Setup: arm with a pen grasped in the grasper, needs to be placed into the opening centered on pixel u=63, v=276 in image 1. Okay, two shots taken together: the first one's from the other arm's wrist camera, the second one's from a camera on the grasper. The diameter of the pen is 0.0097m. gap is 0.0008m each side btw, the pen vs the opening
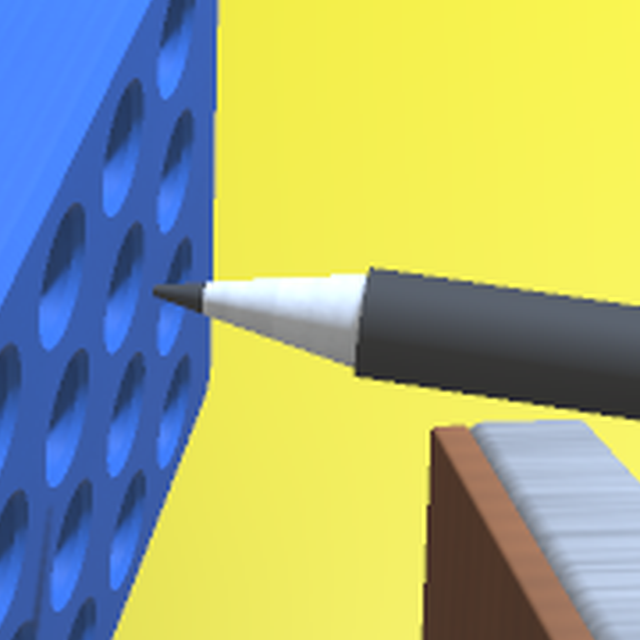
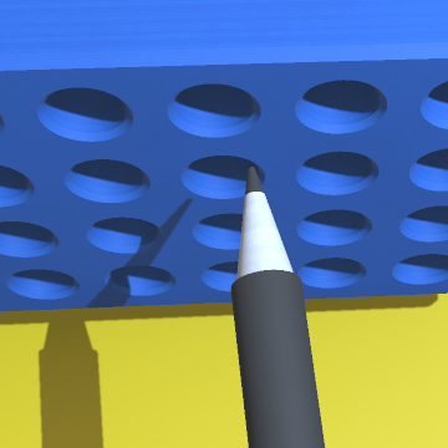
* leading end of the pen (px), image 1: [154, 290]
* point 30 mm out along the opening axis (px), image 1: [403, 347]
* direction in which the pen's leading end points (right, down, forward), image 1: [-0.97, -0.13, 0.22]
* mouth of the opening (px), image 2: [214, 111]
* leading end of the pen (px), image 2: [251, 168]
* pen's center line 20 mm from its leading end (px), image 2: [267, 295]
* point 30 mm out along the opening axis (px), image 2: [217, 306]
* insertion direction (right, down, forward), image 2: [-0.06, -0.92, 0.38]
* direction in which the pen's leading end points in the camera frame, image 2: [-0.14, -0.92, 0.37]
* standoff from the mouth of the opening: 7 mm
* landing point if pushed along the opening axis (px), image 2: [250, 128]
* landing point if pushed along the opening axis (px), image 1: [81, 275]

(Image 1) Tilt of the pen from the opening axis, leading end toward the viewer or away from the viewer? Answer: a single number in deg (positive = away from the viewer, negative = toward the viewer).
-3

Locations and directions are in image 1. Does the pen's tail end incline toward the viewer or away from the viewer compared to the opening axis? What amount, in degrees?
3° away

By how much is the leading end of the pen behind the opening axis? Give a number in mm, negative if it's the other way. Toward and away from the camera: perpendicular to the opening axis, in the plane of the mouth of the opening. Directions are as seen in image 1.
6

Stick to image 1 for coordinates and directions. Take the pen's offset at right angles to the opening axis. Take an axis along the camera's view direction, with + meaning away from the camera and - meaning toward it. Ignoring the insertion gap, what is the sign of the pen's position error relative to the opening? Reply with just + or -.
+

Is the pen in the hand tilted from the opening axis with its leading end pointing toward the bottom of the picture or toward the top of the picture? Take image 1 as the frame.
down
